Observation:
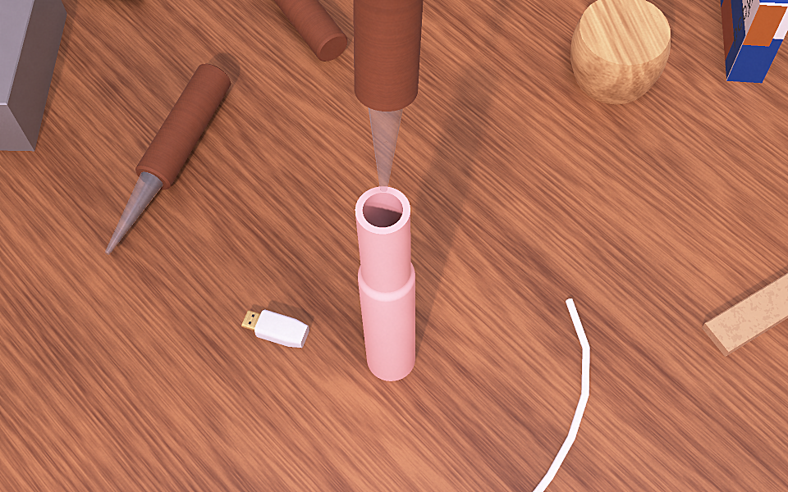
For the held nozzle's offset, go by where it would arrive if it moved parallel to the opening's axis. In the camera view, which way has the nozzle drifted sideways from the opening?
To the right
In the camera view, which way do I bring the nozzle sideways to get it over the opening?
To the left
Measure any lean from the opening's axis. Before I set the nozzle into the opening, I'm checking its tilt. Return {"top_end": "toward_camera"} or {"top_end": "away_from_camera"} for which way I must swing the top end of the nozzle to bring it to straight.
{"top_end": "toward_camera"}
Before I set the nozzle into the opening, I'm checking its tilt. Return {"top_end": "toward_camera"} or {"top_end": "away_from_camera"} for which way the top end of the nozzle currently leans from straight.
{"top_end": "away_from_camera"}
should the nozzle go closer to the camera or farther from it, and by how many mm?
closer to the camera, 2 mm
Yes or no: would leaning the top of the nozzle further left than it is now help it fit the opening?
yes
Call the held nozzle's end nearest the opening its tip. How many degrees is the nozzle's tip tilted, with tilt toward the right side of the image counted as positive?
-2.9°
